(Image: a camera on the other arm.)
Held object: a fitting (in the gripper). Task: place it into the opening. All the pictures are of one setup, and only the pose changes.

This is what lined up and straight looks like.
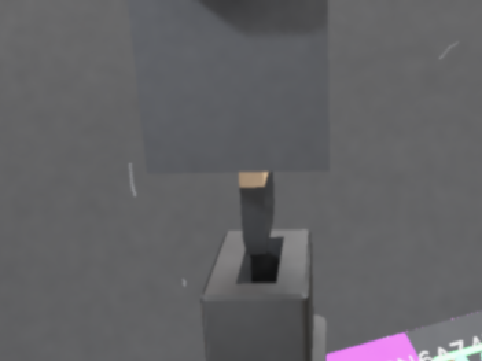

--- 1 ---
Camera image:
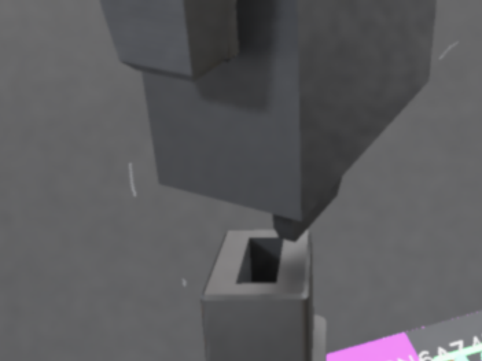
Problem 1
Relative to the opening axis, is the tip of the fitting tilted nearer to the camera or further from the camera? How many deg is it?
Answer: 15.7° further
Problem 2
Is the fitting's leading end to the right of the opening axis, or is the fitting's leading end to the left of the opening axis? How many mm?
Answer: 5.2 mm right
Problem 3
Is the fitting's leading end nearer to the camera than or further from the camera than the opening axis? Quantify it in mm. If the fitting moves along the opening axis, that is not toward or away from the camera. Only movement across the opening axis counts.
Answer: 5.9 mm further
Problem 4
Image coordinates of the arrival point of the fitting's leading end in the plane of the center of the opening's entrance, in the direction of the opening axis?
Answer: [309, 238]

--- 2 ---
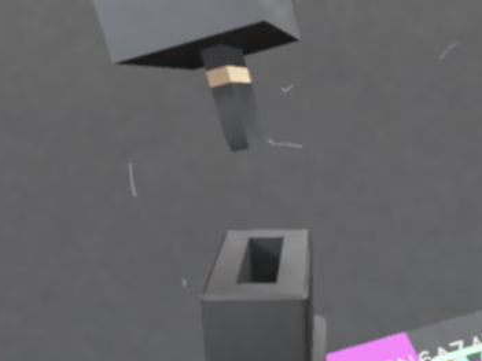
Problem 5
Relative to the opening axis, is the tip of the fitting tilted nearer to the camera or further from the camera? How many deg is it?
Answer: 9.6° nearer
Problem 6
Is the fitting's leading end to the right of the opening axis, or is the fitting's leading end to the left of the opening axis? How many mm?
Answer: 0.7 mm left
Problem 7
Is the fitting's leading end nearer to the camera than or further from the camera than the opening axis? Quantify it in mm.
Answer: 11.1 mm further
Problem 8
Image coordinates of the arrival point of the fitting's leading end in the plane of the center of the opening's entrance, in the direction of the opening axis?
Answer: [253, 226]
